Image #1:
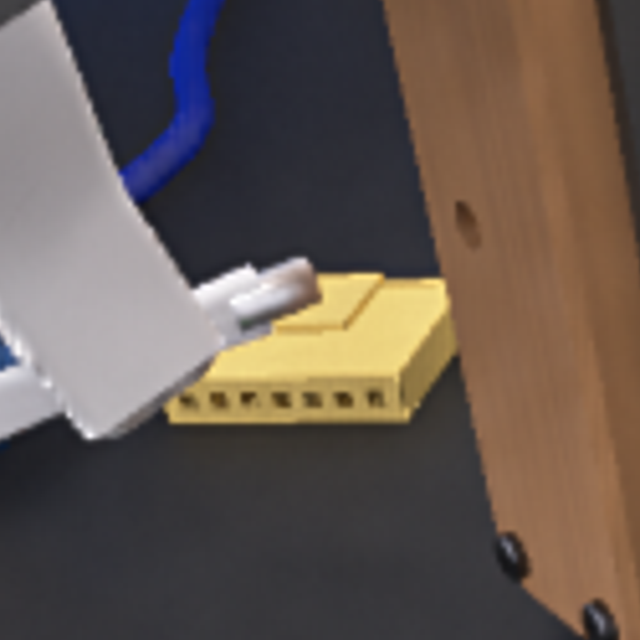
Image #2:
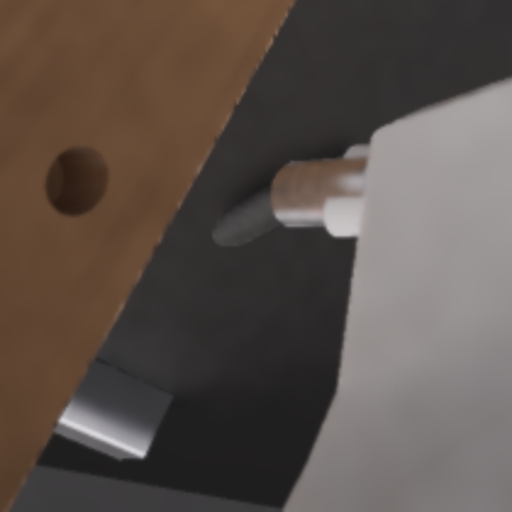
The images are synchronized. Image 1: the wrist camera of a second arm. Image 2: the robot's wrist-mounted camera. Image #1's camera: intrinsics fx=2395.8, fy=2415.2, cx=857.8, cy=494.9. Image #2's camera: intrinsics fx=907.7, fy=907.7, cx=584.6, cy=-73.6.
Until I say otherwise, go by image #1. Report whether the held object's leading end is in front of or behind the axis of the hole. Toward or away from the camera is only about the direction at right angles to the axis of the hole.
behind
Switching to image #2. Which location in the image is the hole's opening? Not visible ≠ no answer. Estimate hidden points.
(78, 180)
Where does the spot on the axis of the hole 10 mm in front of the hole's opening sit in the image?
(177, 176)
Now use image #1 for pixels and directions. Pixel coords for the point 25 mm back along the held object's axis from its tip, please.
(50, 384)
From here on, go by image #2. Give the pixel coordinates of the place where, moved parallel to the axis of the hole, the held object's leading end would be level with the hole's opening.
(163, 198)
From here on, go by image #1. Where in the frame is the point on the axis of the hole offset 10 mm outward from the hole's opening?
(369, 262)
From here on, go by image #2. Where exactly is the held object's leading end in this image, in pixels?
(292, 194)
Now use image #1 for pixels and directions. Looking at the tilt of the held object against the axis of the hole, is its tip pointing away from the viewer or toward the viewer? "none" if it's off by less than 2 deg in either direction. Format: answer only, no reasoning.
none
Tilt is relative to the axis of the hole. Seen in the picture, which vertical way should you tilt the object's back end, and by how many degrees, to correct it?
Up, 2°
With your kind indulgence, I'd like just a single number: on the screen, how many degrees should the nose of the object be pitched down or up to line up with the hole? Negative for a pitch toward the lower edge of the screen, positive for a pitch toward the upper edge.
-2°
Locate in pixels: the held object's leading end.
(310, 279)
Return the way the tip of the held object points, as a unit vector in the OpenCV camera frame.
[0.81, -0.40, 0.44]
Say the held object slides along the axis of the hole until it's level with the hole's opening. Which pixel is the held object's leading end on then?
(439, 233)
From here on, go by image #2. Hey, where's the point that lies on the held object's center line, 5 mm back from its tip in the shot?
(347, 190)
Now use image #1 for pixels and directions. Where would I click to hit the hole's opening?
(468, 226)
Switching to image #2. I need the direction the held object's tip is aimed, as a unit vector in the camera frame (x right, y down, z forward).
[-0.91, 0.17, 0.38]
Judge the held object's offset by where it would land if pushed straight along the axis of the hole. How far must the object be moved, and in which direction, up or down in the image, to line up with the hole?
1.5 mm up
